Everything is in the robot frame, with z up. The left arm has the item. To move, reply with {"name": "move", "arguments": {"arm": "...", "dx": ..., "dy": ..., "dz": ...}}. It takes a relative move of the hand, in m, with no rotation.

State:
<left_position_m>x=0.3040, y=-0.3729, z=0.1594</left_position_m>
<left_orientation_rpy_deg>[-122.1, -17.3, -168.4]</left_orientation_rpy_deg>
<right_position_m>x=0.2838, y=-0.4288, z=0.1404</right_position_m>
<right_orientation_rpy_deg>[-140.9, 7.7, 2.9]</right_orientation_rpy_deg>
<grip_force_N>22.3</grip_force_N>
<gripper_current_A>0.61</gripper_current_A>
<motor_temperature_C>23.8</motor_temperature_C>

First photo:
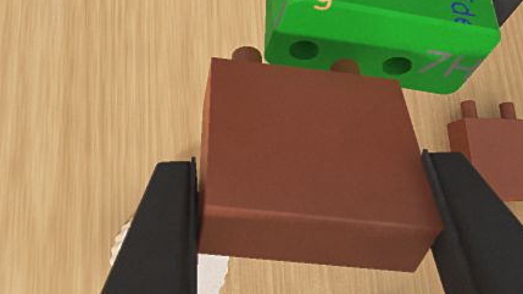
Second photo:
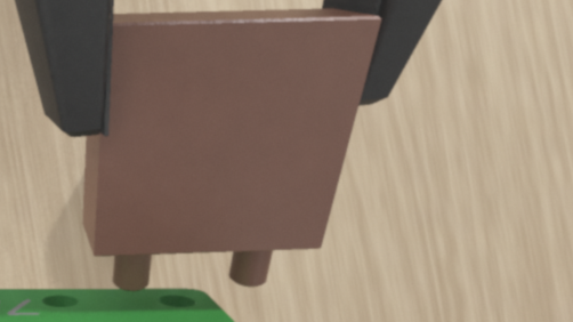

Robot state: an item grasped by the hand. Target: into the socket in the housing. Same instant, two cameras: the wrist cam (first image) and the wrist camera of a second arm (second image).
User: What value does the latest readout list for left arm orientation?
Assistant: [-122.1, -17.3, -168.4]
